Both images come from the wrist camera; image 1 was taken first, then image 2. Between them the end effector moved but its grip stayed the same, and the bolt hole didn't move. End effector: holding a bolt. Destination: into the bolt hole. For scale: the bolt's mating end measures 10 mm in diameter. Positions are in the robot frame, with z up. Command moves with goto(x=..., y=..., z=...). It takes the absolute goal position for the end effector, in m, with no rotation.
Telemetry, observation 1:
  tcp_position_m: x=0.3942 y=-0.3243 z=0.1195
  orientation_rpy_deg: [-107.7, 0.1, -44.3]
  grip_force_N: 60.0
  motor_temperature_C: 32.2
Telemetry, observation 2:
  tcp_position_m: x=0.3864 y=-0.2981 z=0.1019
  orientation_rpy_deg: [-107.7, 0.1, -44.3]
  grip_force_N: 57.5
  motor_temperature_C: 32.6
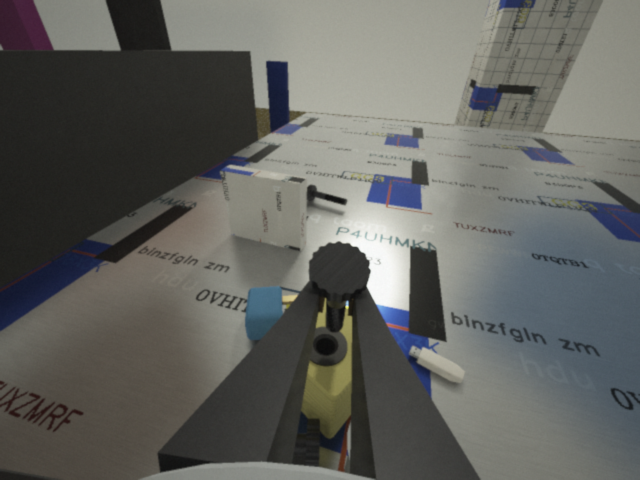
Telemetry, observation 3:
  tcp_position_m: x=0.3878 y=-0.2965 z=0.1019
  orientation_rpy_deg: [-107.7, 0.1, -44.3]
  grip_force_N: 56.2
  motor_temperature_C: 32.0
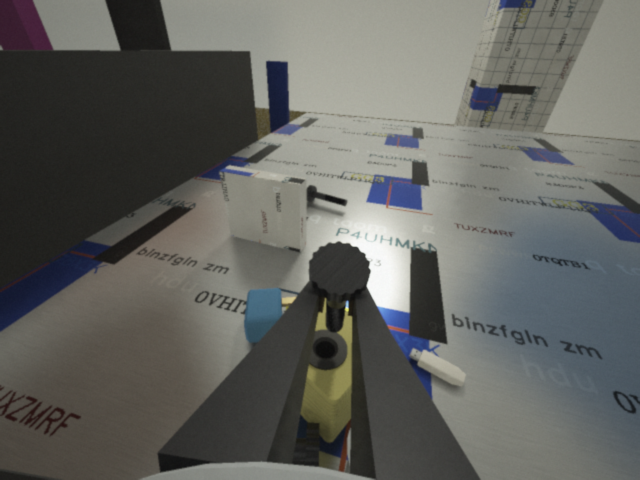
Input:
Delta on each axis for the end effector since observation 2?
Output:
x=0.0014 y=0.0016 z=0.0000
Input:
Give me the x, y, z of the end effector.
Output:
x=0.3878 y=-0.2965 z=0.1019
